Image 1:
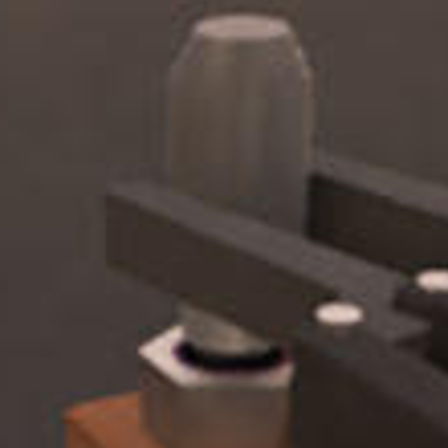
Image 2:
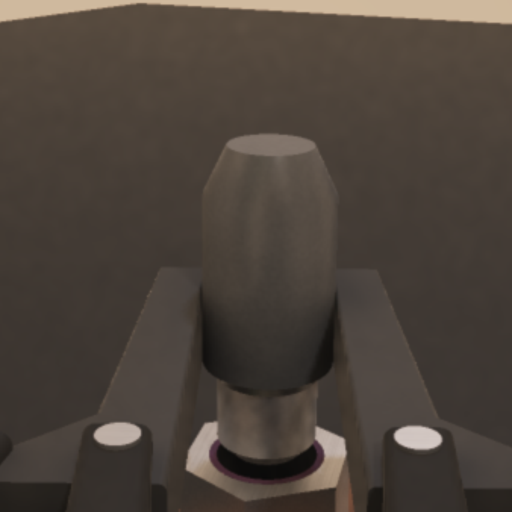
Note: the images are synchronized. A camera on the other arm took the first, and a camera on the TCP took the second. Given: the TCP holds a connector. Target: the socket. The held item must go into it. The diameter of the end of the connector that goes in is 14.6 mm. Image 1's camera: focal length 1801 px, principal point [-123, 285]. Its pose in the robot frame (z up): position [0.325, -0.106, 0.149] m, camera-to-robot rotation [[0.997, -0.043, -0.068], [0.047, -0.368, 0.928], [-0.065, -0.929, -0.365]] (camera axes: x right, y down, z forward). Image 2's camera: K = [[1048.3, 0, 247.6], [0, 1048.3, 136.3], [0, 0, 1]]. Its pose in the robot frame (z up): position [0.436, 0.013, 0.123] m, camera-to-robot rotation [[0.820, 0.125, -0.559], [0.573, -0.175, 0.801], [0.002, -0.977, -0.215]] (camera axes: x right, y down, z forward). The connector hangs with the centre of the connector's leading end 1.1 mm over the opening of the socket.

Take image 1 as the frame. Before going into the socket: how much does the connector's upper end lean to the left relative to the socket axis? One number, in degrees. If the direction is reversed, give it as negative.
-1
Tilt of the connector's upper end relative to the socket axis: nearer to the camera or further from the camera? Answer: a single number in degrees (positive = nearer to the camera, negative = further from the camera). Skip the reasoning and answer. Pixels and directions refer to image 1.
1
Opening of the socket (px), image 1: [232, 352]
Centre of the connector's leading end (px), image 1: [231, 344]
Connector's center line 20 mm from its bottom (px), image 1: [236, 212]
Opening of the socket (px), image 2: [266, 453]
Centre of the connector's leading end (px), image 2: [266, 446]
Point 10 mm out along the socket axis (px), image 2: [267, 391]
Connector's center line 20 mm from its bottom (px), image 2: [268, 320]
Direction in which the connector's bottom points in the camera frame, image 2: [-0.01, 0.97, 0.24]
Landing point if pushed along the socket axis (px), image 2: [266, 453]
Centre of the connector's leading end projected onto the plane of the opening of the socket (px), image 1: [231, 352]
